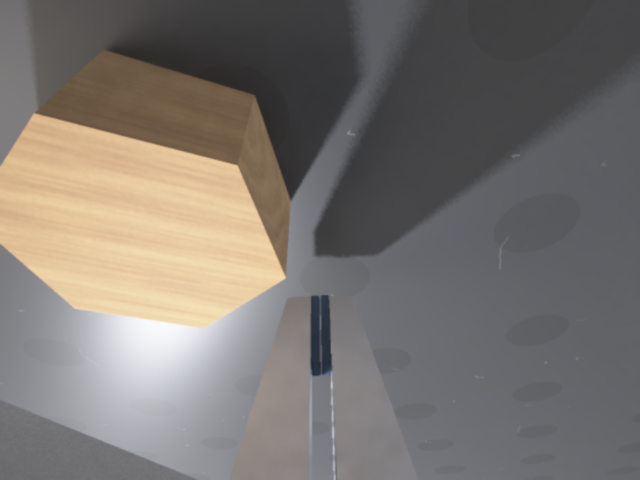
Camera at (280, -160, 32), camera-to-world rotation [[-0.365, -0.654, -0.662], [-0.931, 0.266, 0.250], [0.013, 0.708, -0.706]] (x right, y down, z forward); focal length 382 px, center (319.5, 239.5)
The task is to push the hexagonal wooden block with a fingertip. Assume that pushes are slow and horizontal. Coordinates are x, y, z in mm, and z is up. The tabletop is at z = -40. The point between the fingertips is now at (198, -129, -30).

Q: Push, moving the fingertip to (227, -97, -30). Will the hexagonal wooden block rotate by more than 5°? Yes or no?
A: Yes
